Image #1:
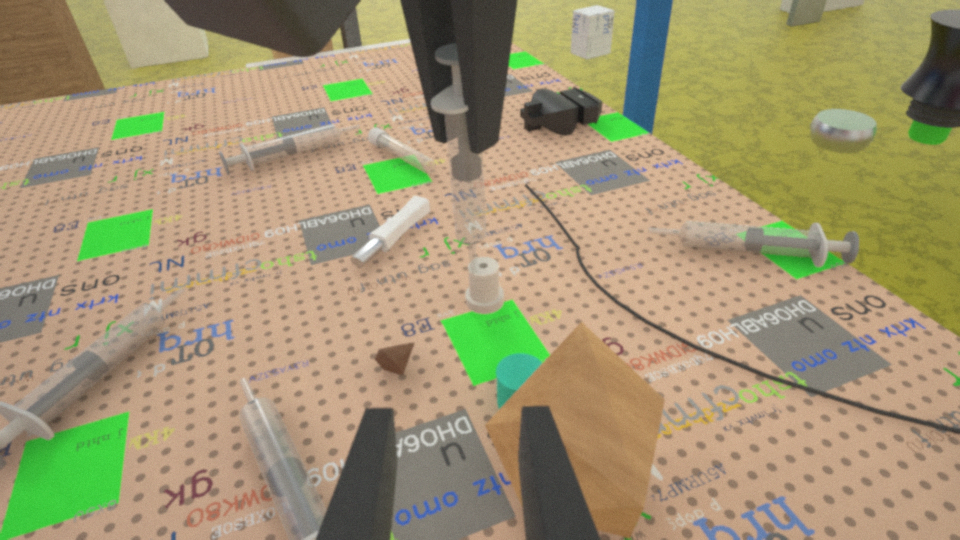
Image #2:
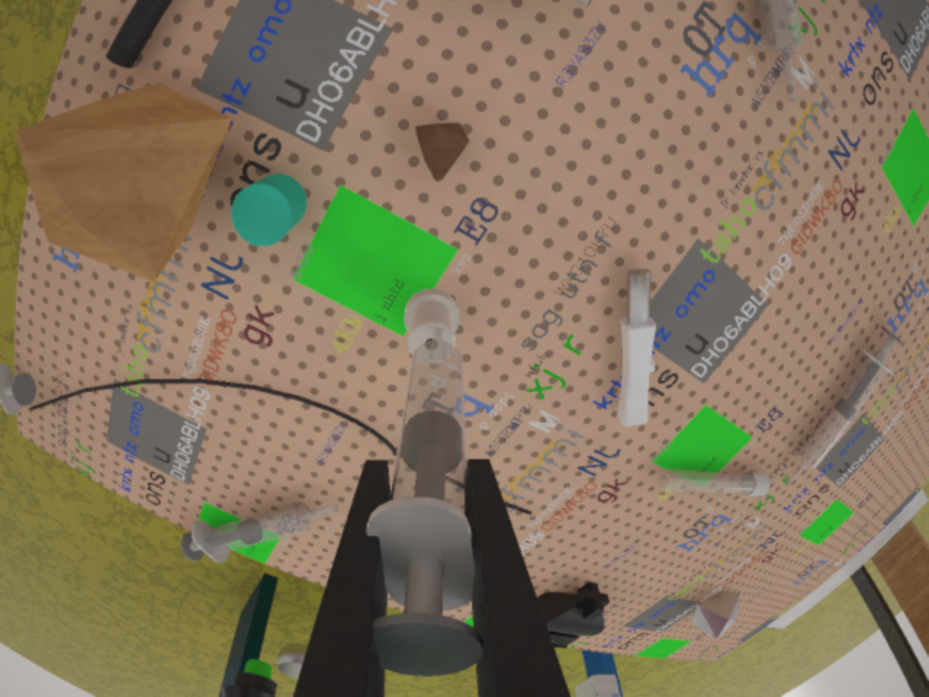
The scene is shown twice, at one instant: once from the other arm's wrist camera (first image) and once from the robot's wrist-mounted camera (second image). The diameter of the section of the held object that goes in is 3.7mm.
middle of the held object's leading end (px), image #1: (473, 267)
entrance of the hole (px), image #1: (483, 265)
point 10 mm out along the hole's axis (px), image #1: (482, 247)
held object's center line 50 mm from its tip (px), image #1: (466, 172)
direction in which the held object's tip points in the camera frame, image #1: [0.04, 0.75, 0.66]
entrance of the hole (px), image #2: (431, 344)
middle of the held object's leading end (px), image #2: (438, 332)
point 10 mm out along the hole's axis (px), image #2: (431, 361)
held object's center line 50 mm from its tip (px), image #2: (432, 436)
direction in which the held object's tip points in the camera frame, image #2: [0.01, -0.45, 0.90]
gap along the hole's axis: 0.9 mm
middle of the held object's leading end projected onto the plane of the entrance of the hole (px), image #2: (438, 331)
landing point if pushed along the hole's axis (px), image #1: (473, 268)
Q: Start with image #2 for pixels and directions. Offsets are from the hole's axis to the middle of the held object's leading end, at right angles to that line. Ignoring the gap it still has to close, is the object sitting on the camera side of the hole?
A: Yes
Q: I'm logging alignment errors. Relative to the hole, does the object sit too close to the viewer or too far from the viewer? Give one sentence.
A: It sits too close to the viewer.
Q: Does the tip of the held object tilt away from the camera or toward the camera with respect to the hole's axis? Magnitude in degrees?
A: away, 3 degrees
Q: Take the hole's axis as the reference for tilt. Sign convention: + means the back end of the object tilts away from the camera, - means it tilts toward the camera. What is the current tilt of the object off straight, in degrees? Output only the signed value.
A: -3
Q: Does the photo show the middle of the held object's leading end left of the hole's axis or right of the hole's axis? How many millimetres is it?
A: right, 2.2 mm
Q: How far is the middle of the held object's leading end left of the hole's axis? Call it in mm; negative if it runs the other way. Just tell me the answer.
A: -2.2
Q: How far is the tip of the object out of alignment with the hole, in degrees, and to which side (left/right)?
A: 2 degrees, right
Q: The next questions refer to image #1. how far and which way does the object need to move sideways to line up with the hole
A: 4.6 mm right
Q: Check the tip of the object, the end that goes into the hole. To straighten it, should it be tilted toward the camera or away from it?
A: Toward the camera
